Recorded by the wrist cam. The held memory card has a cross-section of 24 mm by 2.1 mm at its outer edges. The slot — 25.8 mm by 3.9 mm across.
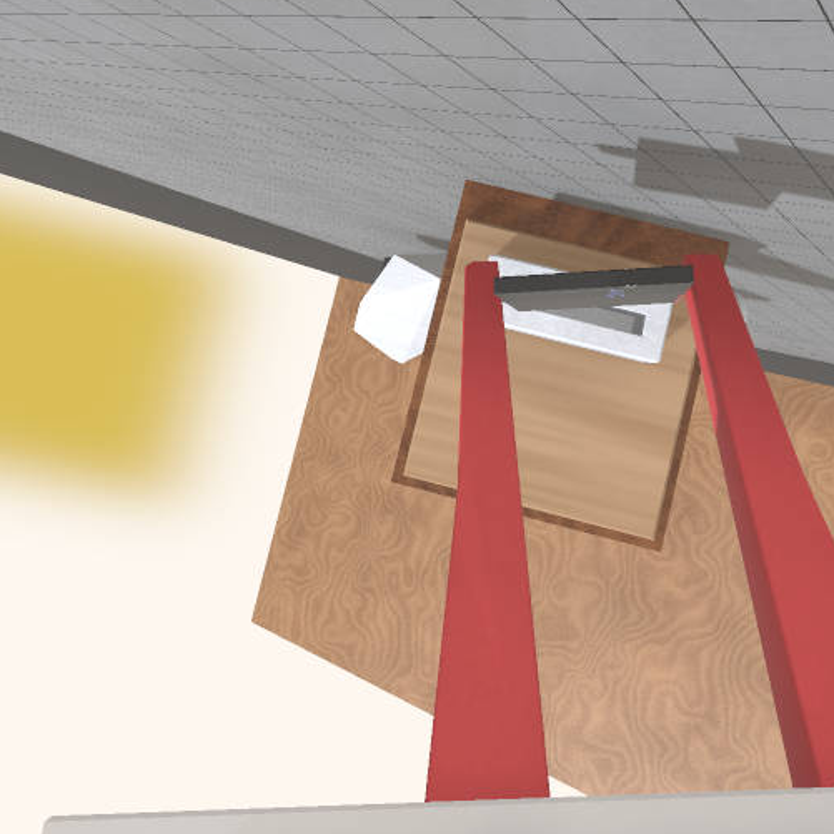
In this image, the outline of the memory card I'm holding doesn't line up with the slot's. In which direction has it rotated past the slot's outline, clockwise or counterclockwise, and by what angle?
Counterclockwise, 16.6°.

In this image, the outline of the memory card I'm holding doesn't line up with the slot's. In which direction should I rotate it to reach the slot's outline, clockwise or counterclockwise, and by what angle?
Clockwise, 16.6°.

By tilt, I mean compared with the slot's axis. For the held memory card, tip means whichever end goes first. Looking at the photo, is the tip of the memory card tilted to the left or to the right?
To the right.

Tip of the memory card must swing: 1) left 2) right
1

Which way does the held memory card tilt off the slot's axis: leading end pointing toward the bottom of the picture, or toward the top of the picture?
Down
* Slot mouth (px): (574, 308)
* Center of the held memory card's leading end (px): (596, 300)
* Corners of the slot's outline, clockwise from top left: (507, 280), (647, 314), (642, 335), (502, 301)
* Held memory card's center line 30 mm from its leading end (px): (591, 281)
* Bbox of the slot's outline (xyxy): [502, 280, 647, 335]
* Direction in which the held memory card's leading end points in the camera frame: [0.19, 0.13, 0.97]
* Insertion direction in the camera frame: [0.05, 0.09, 0.99]

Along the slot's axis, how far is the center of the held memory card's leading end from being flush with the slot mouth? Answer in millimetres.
Unclear when looking along the axis: roughly 19 to 38 mm. A look from the side would settle it.
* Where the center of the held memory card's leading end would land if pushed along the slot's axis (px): (576, 307)
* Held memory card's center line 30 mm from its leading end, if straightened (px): (628, 289)
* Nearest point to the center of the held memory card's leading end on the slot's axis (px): (592, 301)
